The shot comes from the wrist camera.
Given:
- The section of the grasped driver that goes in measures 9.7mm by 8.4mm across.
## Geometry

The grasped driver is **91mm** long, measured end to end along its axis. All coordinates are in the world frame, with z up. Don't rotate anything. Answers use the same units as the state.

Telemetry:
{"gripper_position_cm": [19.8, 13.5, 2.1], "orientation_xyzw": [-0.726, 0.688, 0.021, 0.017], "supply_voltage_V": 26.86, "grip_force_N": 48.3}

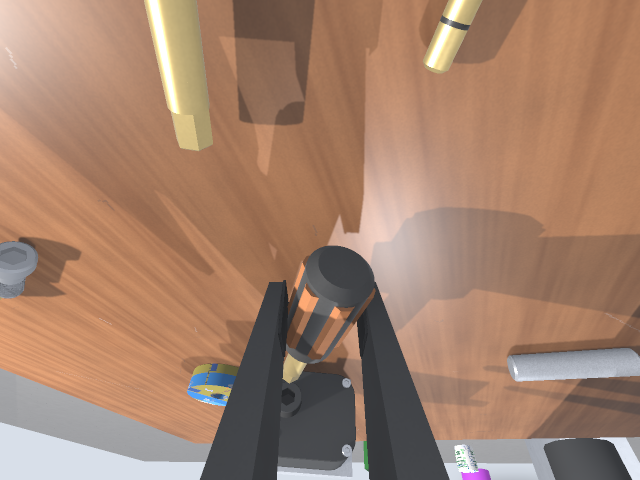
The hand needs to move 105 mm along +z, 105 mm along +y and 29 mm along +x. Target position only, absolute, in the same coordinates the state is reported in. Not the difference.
[22.7, 24.0, 12.6]
